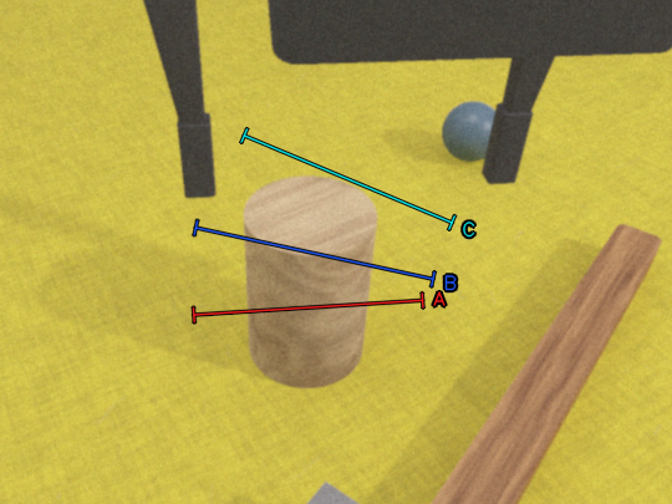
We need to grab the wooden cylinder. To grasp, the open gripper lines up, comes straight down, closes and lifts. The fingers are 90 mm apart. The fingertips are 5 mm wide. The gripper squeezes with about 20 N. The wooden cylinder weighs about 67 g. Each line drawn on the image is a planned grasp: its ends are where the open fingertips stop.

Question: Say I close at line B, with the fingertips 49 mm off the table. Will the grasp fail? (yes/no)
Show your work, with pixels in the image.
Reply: Open fingertips: (195, 227) and (433, 279)
Way in: clear.
The fingers overlap it by 17 mm from their tips.
Width at the pads: 46 mm
Once gripped, the pads press on it head-on.
Weight: about 67 g
Center of mass: (308, 283), 1 mm horizontally from the middle of where it's gripped
The pads can hold that.
Answer: no
